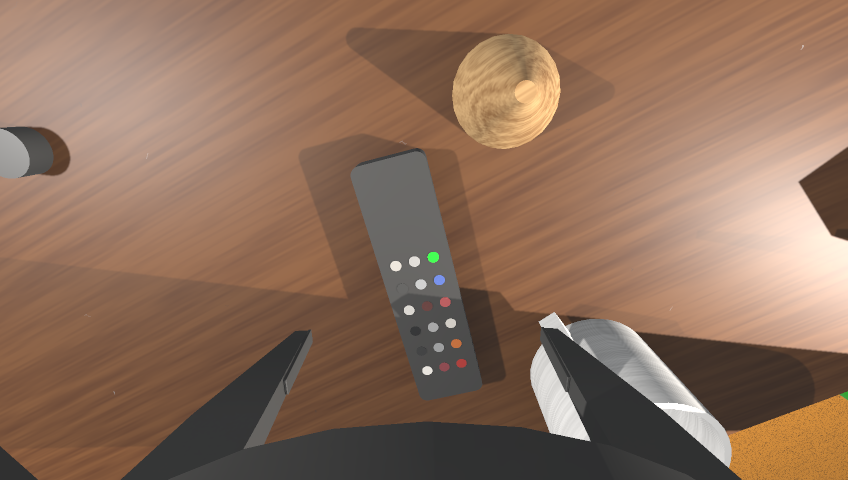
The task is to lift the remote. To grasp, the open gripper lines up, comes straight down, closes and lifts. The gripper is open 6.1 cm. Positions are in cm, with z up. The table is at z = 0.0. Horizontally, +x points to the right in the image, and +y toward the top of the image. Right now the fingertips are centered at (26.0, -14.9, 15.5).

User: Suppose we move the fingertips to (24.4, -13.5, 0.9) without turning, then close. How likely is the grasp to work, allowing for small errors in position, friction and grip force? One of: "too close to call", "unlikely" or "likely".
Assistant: likely

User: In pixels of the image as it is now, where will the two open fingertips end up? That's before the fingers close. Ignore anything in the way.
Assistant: (346, 181) and (448, 180)

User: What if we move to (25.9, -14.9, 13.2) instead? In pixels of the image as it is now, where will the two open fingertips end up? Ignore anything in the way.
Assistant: (327, 296) and (516, 294)

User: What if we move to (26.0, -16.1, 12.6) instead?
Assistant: (337, 319) and (514, 317)

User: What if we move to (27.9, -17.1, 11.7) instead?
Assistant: (395, 331) and (558, 329)

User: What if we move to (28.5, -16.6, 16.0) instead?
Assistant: (407, 402) and (634, 400)

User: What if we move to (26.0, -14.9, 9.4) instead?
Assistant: (351, 253) and (499, 252)

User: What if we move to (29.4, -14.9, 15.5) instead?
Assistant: (439, 335) and (667, 333)

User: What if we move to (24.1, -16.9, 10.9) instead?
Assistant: (299, 317) and (454, 315)
